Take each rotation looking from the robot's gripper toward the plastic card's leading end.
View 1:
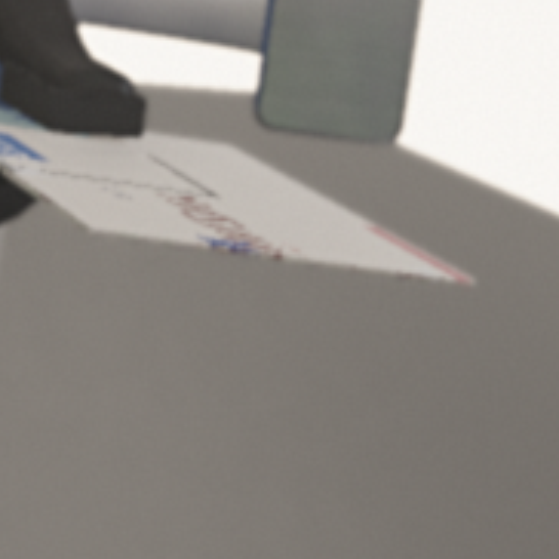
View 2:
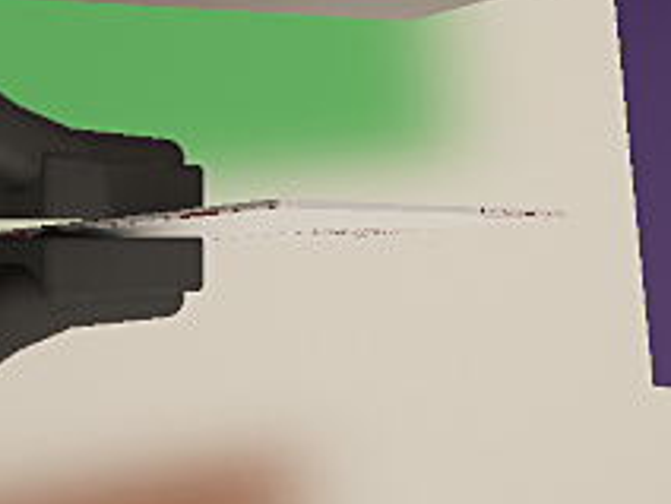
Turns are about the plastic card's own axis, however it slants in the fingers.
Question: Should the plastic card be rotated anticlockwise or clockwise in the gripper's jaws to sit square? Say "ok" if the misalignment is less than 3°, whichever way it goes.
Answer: Clockwise
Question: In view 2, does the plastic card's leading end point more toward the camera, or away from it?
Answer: Away
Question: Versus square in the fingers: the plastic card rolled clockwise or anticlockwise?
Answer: Anticlockwise
